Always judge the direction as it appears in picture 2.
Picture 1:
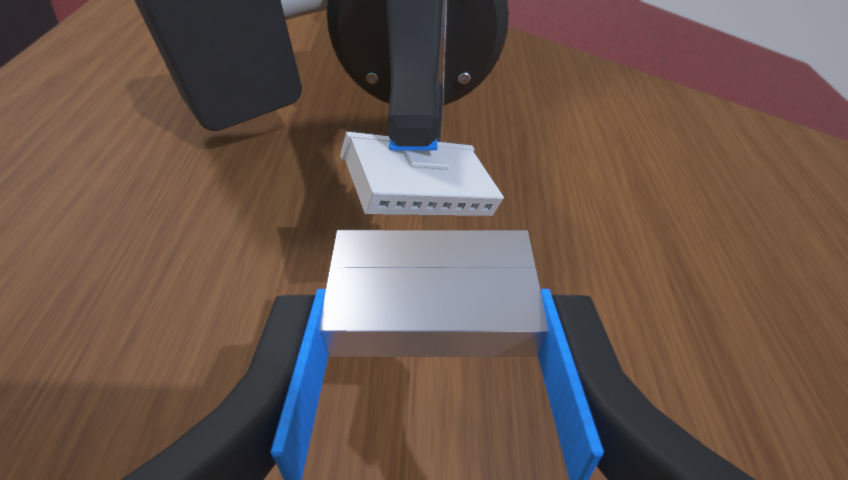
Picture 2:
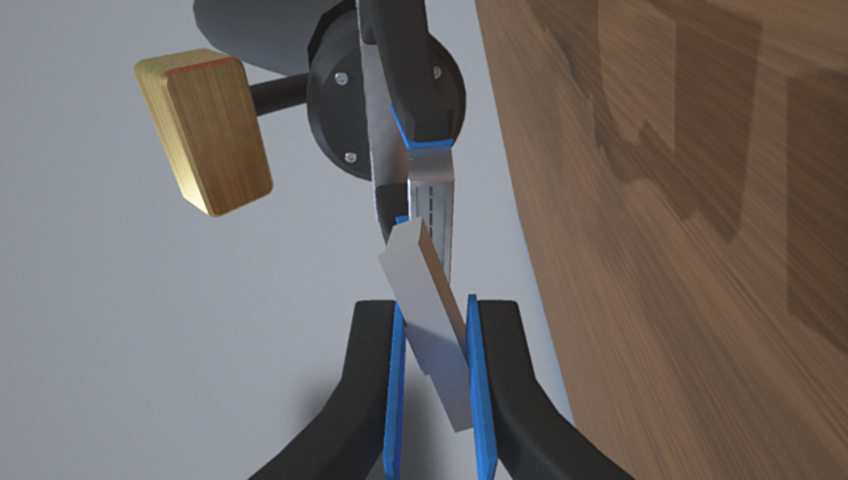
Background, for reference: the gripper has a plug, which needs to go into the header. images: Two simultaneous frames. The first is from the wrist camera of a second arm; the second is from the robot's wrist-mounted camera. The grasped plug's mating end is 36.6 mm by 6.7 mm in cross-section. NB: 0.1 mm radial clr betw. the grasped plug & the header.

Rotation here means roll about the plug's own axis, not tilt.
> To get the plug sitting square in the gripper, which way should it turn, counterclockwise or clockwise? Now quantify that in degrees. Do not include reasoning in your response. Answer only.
Clockwise, 21°

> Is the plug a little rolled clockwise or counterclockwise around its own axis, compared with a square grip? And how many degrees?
Counterclockwise, 21°
